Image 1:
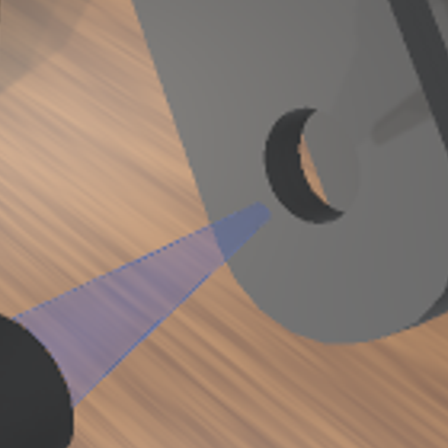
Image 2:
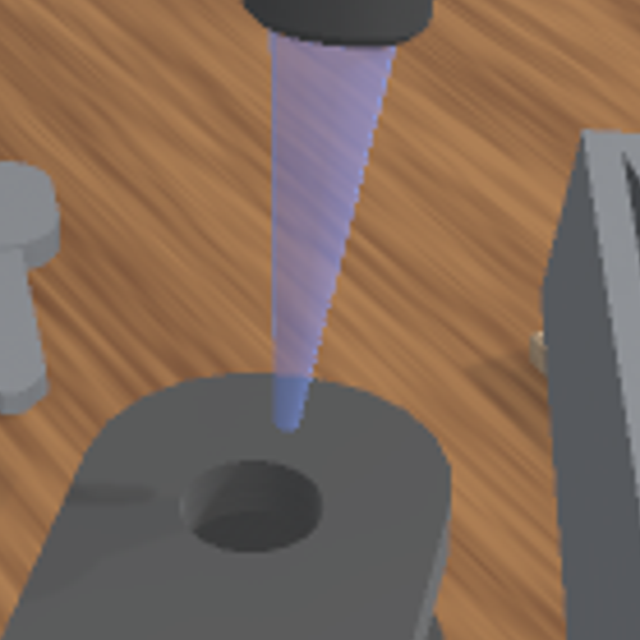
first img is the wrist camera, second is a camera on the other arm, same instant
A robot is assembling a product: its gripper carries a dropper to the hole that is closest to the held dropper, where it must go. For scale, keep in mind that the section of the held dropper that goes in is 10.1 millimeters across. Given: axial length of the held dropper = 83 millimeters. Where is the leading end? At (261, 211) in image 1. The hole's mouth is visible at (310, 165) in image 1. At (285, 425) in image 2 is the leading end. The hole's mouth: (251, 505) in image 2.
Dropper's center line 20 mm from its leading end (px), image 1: (128, 303)
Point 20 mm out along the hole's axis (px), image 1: (168, 200)
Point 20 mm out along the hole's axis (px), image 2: (248, 308)
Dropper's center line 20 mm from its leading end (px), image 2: (313, 196)
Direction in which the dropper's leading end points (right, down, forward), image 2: [-0.10, 0.93, 0.36]
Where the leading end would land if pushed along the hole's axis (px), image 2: (286, 486)
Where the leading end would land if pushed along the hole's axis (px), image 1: (305, 200)
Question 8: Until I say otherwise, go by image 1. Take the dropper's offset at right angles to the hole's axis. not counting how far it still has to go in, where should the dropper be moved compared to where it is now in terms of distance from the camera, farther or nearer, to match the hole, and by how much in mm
nearer, 2.0 mm
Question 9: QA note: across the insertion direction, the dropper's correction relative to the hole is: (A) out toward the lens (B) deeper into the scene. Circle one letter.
A
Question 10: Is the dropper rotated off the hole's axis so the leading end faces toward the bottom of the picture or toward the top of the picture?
Up
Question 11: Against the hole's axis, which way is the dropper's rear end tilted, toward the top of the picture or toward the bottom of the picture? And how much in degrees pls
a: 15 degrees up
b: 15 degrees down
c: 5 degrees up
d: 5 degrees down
b
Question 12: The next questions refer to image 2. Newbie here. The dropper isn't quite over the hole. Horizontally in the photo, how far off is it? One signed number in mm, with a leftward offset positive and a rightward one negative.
-2.9 mm
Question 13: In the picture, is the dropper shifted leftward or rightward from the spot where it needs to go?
It's shifted rightward.
